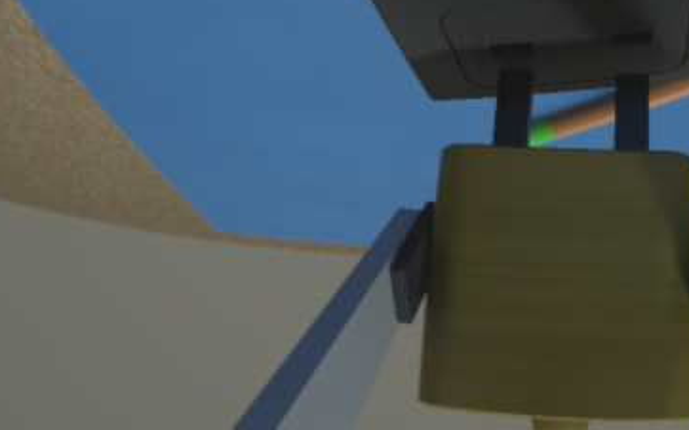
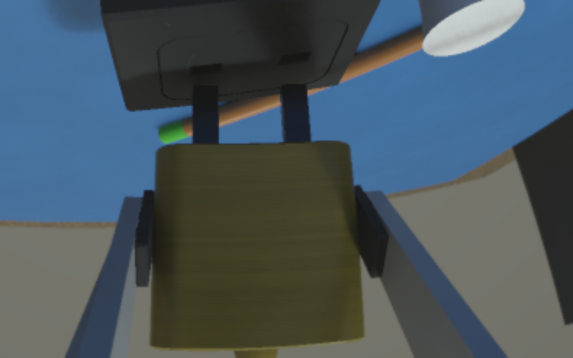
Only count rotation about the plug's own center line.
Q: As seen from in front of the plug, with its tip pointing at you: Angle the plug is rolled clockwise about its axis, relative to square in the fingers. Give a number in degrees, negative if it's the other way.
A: 0.0
